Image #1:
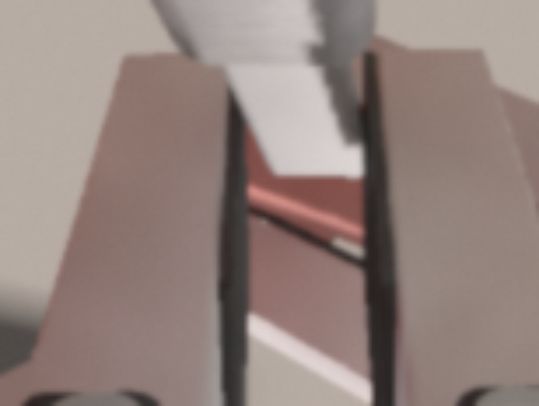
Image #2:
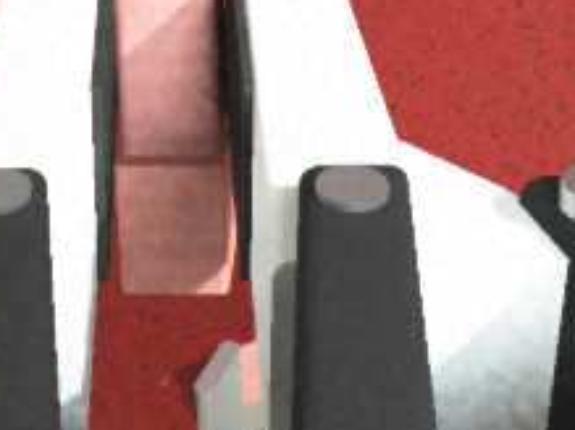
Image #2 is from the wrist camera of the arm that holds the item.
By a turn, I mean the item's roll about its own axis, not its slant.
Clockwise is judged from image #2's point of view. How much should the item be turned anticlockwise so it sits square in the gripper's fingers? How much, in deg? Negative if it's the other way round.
7
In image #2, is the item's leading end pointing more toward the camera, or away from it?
away
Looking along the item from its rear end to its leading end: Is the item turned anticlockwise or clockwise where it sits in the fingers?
clockwise
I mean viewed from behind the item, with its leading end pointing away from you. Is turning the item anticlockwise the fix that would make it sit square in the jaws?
yes
